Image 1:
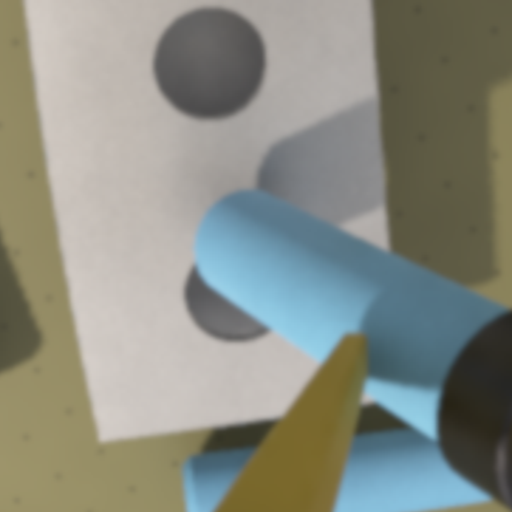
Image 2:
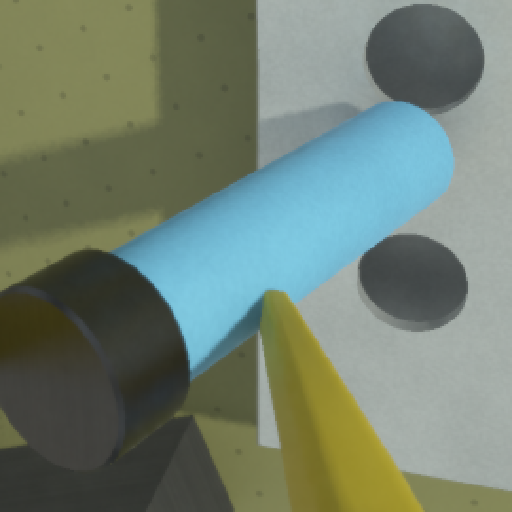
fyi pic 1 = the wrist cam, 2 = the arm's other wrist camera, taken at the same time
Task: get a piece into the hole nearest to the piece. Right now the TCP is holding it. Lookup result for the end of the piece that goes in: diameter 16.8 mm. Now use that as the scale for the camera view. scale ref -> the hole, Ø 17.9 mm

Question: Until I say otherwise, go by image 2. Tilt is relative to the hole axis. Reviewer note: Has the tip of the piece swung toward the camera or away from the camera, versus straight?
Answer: The tip has swung 6° toward the camera.

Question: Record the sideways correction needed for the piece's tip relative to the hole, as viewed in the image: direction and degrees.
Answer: Left, 21°

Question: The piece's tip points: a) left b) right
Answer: b

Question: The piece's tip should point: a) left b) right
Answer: a

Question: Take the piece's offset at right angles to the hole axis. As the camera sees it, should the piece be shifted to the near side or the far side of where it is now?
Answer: the near side
